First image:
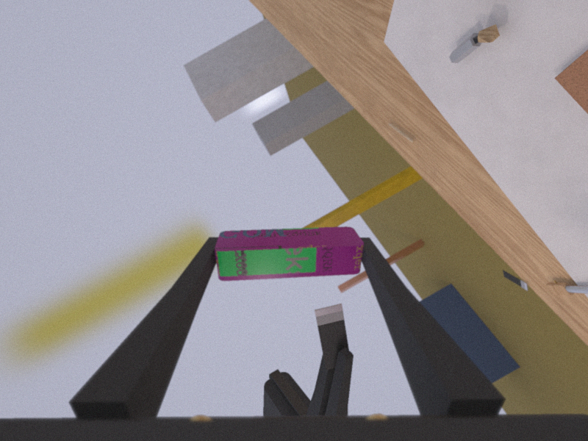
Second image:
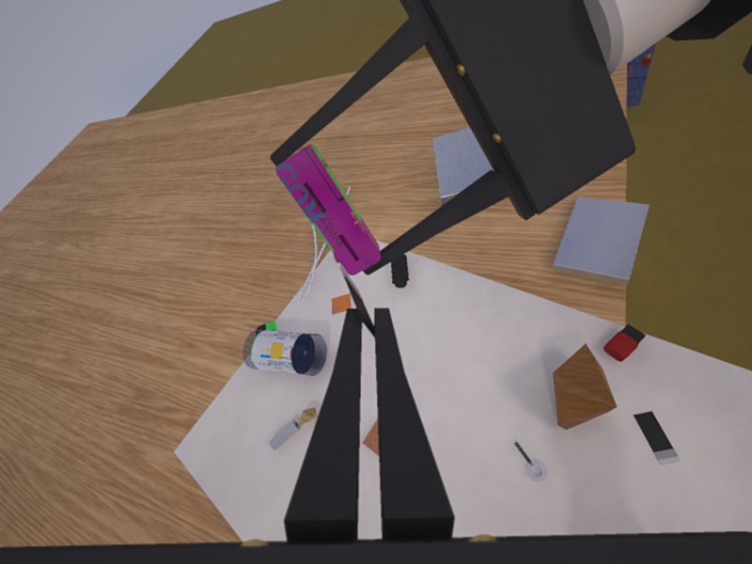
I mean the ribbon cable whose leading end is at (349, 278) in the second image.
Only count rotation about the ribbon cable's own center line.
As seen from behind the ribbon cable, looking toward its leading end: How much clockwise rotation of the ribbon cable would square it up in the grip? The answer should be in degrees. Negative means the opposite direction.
29

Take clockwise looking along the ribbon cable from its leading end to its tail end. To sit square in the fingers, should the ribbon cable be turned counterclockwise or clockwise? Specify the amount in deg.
Counterclockwise, 29°

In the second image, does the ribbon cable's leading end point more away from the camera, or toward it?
Away

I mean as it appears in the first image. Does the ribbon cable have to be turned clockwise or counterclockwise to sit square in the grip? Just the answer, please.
Counterclockwise
